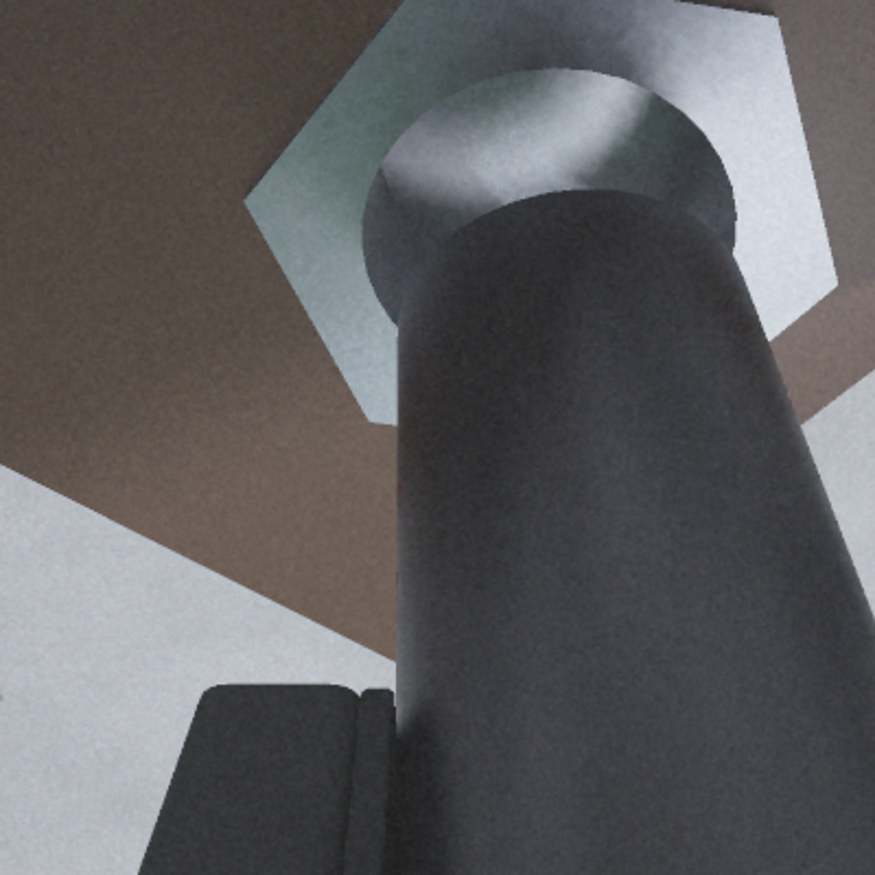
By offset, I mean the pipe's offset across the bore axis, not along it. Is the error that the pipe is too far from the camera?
Yes
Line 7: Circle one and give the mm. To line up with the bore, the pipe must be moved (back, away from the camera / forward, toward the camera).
Forward, toward the camera, 1.6 mm
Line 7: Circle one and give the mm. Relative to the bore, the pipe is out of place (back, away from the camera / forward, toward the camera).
Back, away from the camera, 1.6 mm
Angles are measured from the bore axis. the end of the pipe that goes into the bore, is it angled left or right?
left
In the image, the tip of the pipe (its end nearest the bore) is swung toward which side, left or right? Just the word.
left
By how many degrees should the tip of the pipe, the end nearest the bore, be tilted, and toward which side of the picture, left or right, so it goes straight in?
2° to the right
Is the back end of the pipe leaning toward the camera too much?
No
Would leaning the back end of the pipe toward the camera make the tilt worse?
No
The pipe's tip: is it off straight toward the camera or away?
Toward, by 6°.
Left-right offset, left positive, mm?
-1.2 mm
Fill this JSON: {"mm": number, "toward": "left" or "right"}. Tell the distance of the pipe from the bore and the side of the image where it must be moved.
{"mm": 1.2, "toward": "left"}
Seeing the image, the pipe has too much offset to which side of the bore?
The right
